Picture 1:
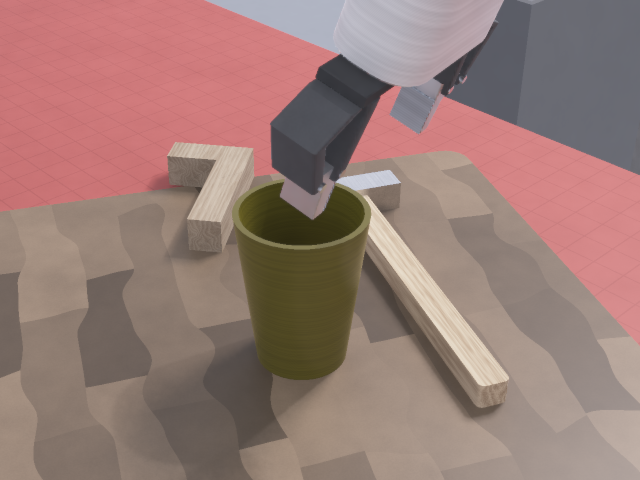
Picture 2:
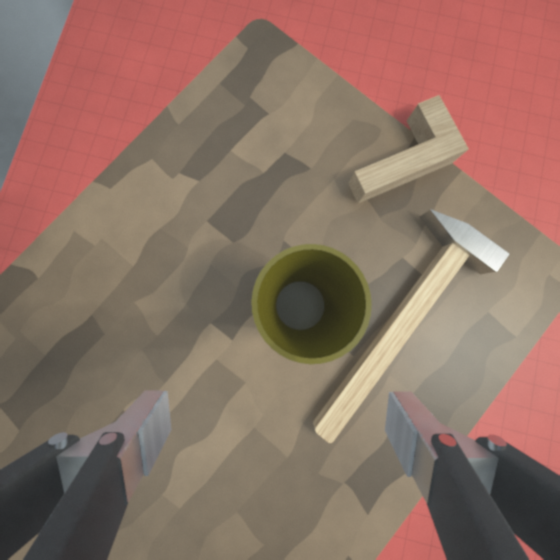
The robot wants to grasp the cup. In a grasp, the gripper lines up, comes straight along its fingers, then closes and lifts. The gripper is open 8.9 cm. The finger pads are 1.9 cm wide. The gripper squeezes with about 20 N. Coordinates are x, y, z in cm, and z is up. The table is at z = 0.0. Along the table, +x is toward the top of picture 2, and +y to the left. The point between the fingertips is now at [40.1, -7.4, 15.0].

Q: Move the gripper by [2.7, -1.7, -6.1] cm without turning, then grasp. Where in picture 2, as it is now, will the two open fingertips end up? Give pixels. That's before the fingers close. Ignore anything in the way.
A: [235, 331] and [374, 332]

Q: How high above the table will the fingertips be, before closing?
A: 8.9 cm

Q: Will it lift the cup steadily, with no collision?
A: Yes.

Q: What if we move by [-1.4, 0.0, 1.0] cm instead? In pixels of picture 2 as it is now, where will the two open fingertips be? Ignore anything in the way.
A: [157, 459] and [399, 460]

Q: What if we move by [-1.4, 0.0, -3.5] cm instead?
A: [194, 414] and [362, 415]

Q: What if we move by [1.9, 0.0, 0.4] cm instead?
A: [168, 363] and [388, 365]

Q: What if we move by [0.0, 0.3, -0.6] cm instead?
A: [168, 404] and [373, 405]
